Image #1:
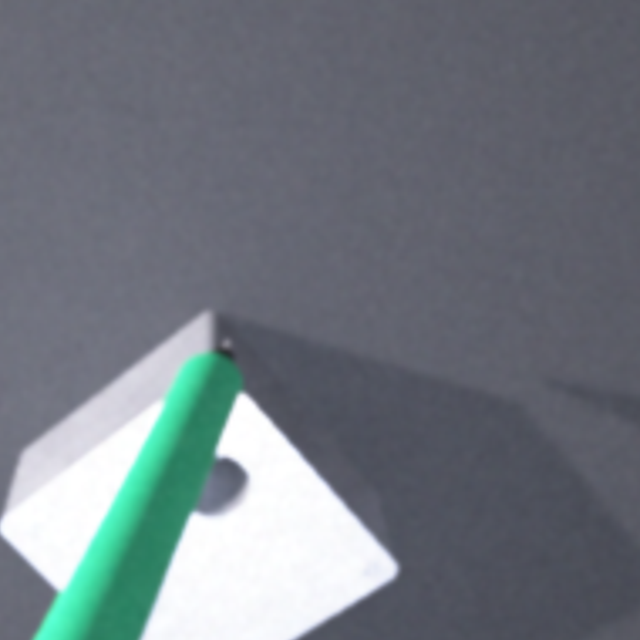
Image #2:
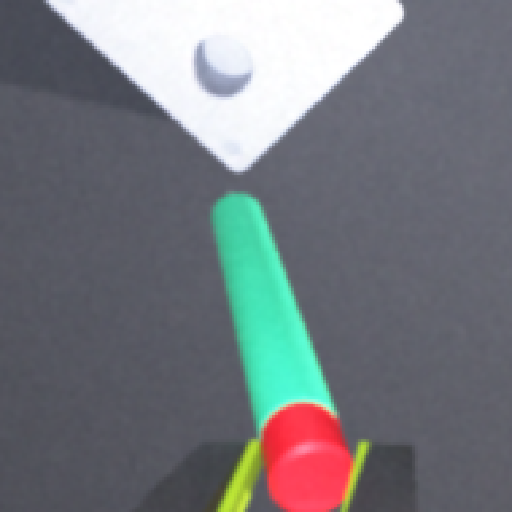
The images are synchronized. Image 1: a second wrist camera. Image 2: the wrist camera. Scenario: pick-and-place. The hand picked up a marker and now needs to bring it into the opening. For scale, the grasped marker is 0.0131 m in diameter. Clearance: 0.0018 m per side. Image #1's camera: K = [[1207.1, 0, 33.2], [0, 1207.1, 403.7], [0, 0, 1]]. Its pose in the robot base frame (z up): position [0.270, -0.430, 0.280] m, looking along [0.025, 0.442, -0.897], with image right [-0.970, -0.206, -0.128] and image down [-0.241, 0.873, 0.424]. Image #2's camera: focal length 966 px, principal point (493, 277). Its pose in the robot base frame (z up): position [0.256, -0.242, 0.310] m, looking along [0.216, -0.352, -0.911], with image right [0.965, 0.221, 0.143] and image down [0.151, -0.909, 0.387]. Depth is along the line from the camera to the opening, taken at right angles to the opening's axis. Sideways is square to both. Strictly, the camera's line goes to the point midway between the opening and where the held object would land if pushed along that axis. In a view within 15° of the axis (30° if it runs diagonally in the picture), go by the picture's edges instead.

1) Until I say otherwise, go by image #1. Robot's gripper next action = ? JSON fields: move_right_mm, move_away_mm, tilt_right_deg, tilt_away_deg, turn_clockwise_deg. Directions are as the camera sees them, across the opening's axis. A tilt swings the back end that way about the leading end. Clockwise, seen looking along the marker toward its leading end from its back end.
{"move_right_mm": -3.6, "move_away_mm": 35.7, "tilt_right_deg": 11, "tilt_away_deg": 1, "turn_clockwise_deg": 0}
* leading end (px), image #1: (228, 345)
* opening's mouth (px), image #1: (215, 487)
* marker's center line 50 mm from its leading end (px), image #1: (180, 447)
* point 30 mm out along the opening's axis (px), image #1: (216, 557)
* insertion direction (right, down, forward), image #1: [0.13, -0.42, 0.90]
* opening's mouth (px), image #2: (220, 67)
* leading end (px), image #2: (230, 194)
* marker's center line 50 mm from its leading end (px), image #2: (248, 255)
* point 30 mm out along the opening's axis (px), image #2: (206, 90)
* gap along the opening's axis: 1.8 mm
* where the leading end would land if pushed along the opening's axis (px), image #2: (231, 192)
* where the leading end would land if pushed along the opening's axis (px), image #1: (227, 341)
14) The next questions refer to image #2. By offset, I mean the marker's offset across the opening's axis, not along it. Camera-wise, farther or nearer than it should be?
Farther
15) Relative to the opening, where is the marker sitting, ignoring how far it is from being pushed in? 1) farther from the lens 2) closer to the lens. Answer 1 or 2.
1
